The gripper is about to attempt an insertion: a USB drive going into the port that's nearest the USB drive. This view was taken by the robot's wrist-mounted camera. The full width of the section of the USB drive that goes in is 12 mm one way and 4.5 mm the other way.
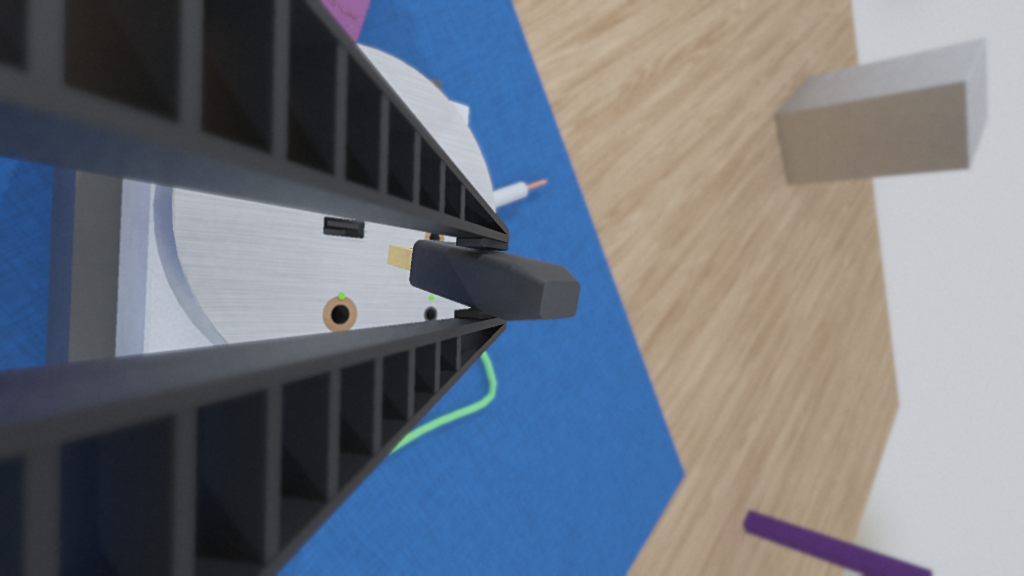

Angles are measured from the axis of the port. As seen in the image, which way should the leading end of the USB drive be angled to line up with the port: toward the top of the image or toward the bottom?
bottom
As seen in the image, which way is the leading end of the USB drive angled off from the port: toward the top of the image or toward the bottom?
top
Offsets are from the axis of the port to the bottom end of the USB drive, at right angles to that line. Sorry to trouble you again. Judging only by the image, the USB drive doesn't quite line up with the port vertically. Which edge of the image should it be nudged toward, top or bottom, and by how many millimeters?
Top, 7.8 mm
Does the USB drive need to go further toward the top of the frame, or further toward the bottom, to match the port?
Further toward the top
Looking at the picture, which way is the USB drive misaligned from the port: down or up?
Down
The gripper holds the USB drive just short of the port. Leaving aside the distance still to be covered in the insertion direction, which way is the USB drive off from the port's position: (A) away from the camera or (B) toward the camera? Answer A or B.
B
